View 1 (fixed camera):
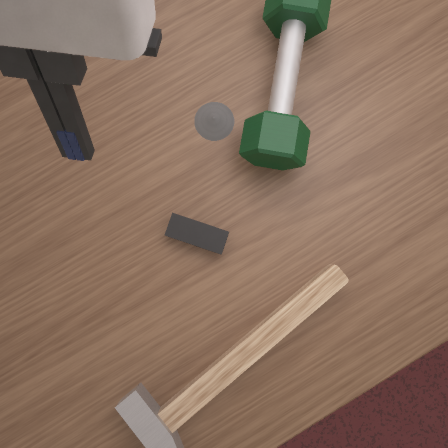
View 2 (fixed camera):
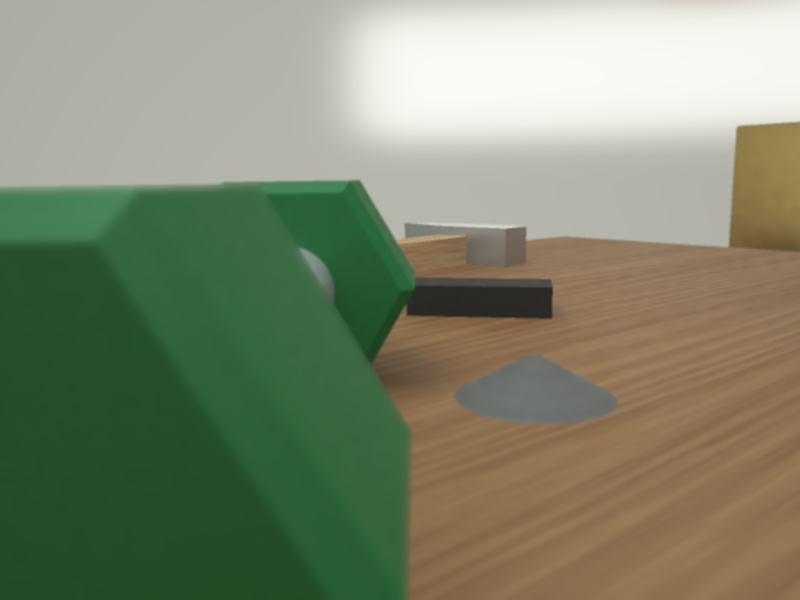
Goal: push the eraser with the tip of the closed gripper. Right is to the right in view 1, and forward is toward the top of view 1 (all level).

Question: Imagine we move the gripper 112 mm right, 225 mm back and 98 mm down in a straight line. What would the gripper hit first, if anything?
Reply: Nothing
